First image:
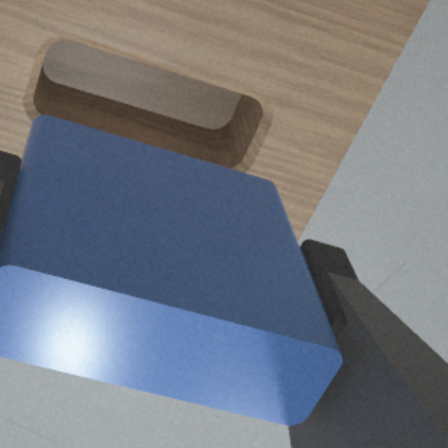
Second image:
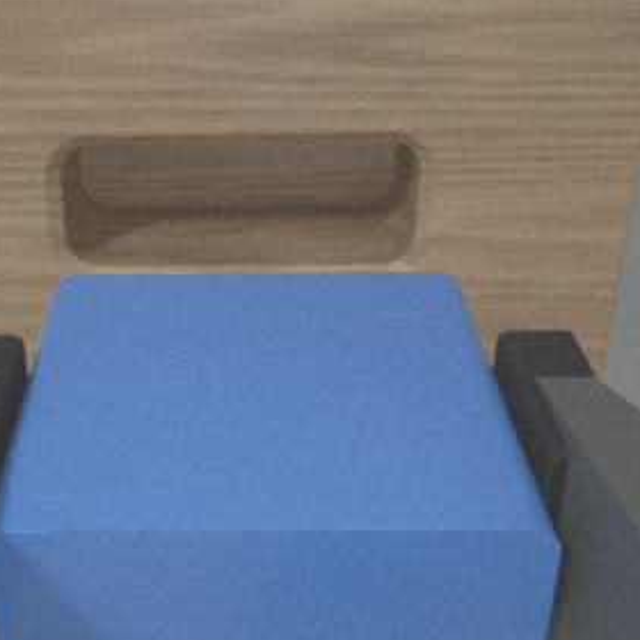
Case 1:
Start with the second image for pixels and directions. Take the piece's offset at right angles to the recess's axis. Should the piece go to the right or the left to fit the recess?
It should go to the left.

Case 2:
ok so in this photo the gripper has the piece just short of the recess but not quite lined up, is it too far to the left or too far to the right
too far to the right
